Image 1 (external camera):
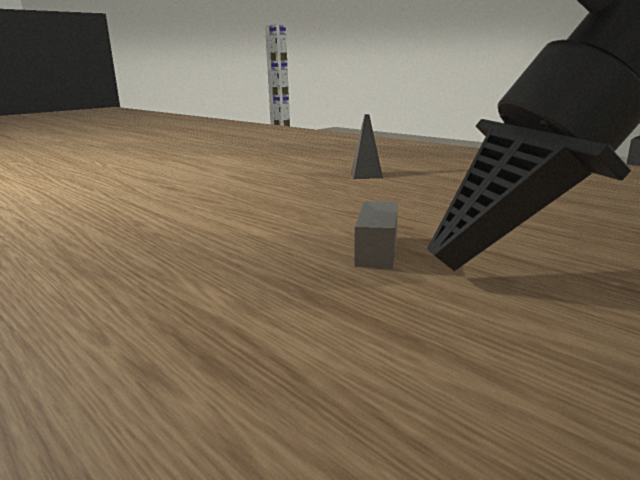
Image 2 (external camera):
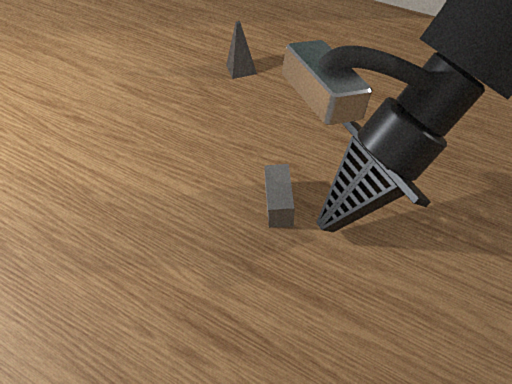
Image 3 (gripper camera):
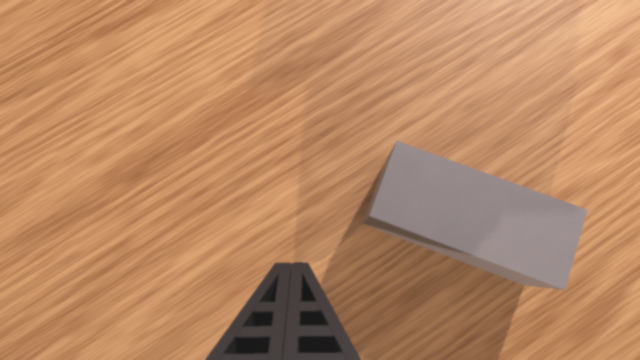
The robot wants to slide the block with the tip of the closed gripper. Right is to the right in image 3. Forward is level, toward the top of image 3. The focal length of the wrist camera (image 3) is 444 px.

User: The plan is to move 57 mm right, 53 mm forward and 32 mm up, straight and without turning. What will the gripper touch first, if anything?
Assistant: The block
